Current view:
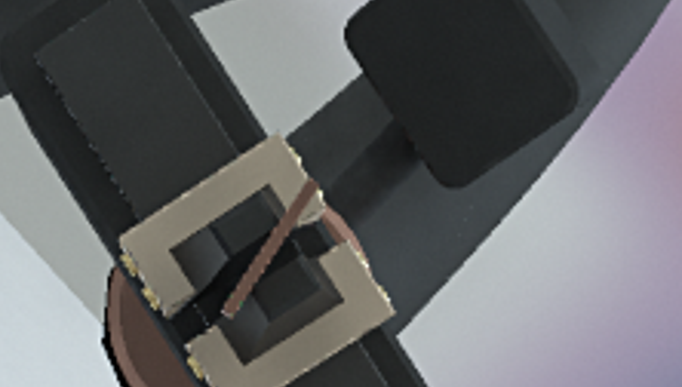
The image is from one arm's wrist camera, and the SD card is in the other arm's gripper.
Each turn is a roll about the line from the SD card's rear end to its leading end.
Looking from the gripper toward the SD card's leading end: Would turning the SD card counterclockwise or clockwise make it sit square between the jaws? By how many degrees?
23° counterclockwise
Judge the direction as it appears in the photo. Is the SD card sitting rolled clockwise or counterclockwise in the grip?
counterclockwise
